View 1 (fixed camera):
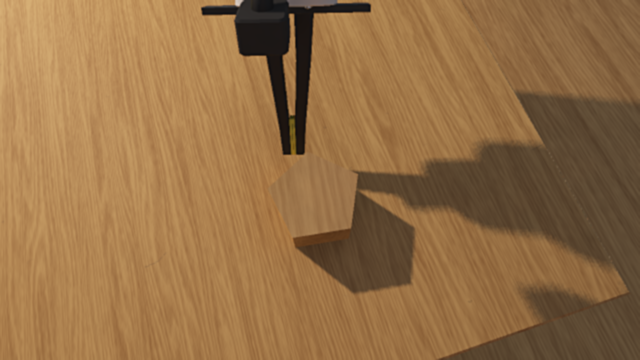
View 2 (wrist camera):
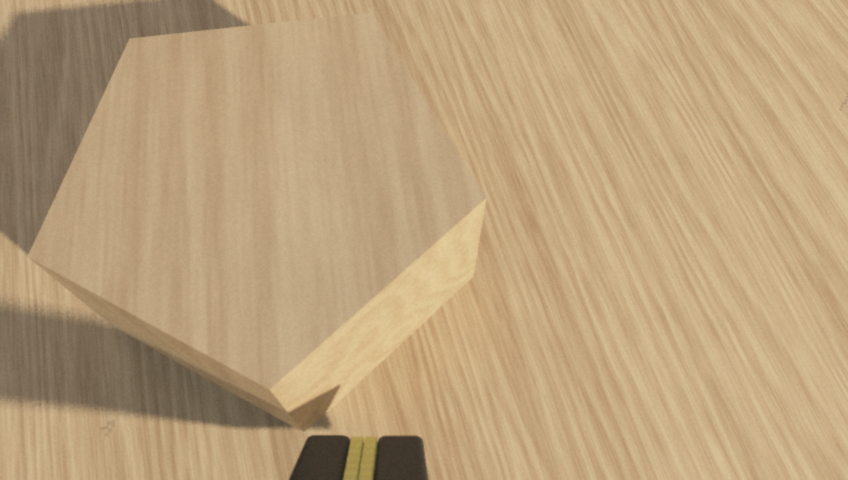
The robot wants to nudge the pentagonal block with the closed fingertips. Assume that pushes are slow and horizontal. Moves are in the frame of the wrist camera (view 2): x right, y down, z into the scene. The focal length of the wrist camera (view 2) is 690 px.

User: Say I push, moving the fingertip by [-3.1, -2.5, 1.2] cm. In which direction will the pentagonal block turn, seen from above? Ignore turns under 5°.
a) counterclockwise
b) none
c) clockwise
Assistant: c

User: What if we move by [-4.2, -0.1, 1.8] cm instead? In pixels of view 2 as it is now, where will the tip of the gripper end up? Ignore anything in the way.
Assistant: [161, 429]
